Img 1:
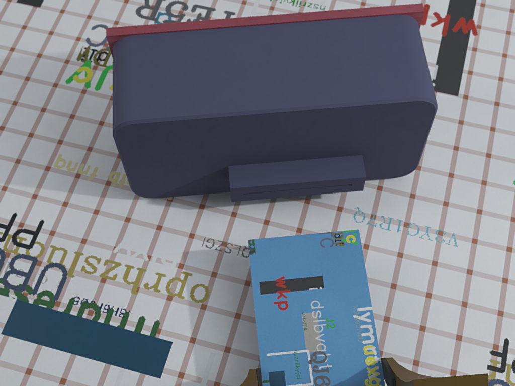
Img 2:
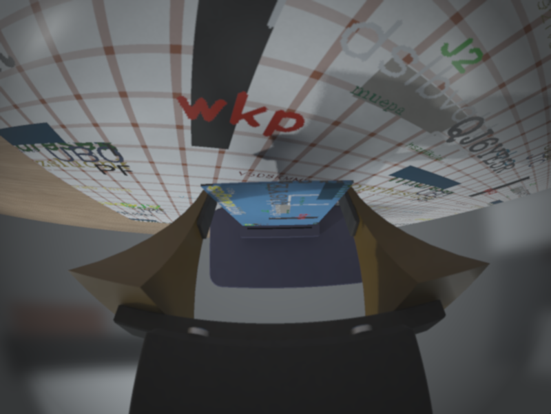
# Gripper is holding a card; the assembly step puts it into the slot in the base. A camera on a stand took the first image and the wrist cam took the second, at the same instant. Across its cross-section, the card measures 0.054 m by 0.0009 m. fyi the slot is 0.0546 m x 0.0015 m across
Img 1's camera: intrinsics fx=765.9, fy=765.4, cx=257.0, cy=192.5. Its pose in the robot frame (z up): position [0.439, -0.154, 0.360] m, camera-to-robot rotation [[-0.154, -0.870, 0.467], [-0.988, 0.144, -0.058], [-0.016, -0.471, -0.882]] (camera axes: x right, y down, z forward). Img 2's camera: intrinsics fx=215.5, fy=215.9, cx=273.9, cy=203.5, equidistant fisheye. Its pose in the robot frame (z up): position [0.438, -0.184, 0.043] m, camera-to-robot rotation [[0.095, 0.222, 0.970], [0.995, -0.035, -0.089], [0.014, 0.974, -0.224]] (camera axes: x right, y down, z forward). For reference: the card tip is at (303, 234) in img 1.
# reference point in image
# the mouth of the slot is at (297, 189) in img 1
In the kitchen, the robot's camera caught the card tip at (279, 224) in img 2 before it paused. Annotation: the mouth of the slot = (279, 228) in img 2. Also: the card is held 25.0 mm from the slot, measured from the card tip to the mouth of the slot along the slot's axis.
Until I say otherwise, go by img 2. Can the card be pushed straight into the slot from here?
Yes. It's lined up and straight, so guide it straight in.
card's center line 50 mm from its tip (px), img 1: (316, 335)
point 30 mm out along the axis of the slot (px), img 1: (304, 244)
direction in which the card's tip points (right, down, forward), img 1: [-0.10, -0.89, 0.44]
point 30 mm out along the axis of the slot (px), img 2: (279, 223)
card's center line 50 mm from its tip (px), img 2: (278, 207)
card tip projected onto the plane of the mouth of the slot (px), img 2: (279, 228)
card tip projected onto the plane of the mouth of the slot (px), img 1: (297, 189)
